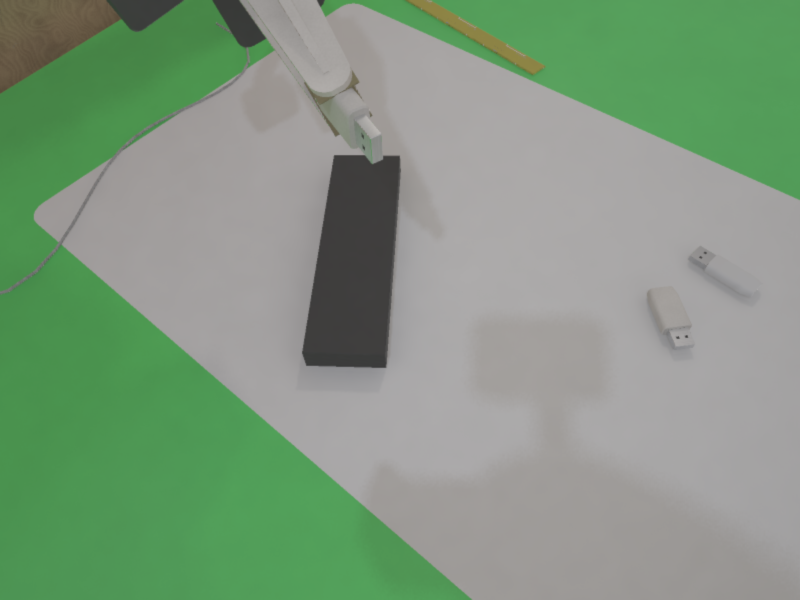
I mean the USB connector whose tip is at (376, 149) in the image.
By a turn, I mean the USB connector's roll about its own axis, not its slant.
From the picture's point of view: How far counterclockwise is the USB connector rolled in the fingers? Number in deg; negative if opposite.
-15

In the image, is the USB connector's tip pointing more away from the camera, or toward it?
toward

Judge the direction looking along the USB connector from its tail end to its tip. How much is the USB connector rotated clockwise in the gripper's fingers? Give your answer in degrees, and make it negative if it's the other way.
-15

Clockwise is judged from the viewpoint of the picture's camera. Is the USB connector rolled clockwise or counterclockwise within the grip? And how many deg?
15° clockwise

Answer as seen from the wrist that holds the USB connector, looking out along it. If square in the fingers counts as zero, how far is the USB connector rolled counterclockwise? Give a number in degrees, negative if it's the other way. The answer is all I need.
+15
